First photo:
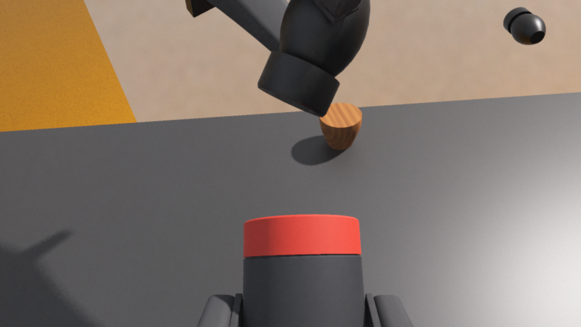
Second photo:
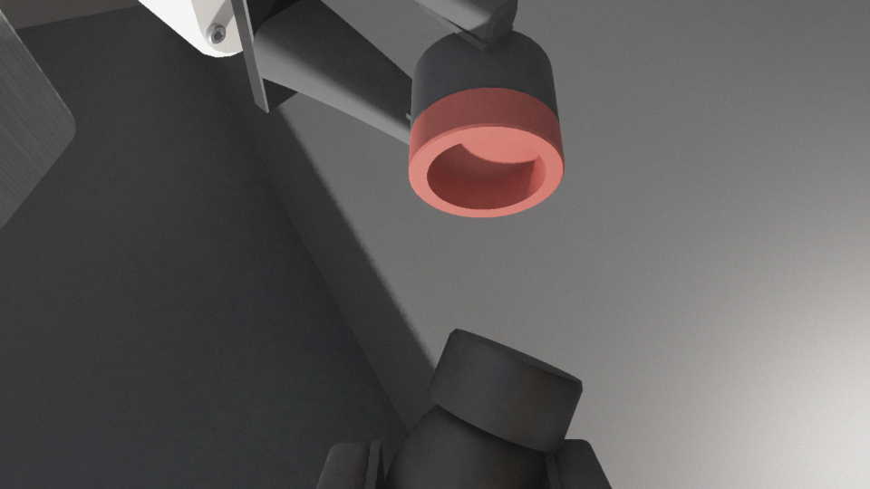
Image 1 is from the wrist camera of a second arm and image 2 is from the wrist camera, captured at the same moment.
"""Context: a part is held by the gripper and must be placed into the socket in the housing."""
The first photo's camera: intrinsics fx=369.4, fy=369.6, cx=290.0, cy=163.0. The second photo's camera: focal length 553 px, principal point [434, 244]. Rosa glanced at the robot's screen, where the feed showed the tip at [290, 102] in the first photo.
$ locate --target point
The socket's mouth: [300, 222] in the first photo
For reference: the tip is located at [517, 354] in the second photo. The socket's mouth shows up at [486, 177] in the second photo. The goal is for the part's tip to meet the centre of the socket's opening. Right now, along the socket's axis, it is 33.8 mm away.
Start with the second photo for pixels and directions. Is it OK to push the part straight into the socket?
No. Tilt the part's rear end 24.5 degrees right and 22.3 degrees to the near side, pivoting on its tip. Shift the part 3.5 mm left and 1.0 mm to the far side. Then guide it straight in.
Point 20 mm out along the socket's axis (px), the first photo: [298, 145]
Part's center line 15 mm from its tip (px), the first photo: [312, 52]
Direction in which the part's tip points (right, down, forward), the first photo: [-0.41, 0.91, 0.08]
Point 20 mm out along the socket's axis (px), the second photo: [490, 275]
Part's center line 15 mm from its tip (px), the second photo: [480, 448]
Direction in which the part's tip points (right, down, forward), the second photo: [0.37, -0.92, 0.07]
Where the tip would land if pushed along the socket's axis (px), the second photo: [505, 172]
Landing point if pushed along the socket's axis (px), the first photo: [293, 223]
